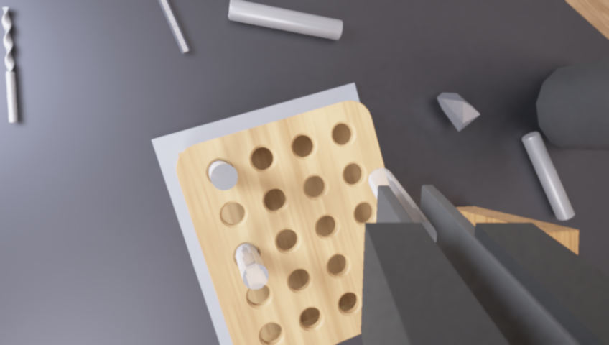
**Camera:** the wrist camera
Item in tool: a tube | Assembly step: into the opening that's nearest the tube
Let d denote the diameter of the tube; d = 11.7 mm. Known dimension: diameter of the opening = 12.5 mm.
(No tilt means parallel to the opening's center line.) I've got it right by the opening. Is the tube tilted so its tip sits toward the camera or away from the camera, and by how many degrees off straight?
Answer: Tip away from the camera, 11.3°
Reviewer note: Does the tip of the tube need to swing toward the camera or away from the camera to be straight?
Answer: The tip needs to swing 11.3° toward the camera.
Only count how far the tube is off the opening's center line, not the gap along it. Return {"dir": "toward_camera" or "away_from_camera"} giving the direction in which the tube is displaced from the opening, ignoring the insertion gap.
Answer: {"dir": "toward_camera"}
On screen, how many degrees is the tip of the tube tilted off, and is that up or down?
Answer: 13.4°, up
